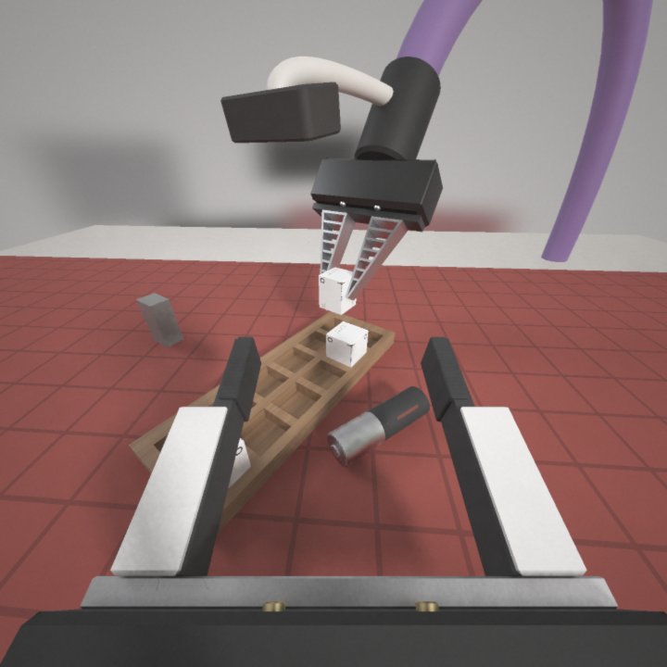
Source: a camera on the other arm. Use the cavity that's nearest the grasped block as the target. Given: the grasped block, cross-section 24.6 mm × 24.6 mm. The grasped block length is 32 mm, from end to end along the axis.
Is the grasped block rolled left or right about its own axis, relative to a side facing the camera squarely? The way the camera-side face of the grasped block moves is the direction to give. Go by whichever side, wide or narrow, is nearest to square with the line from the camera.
Left
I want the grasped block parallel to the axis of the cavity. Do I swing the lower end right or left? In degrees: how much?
0 deg
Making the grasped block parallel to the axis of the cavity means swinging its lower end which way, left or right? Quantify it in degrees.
0 deg
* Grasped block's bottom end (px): (337, 306)
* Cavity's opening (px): (337, 326)
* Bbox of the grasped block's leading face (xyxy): [320, 298, 355, 314]
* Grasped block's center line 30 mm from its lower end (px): (338, 275)
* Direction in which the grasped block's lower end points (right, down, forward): [-0.01, 0.83, 0.56]
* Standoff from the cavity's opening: 22.6 mm
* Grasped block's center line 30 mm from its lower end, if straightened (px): (338, 275)
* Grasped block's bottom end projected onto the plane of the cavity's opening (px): (337, 326)
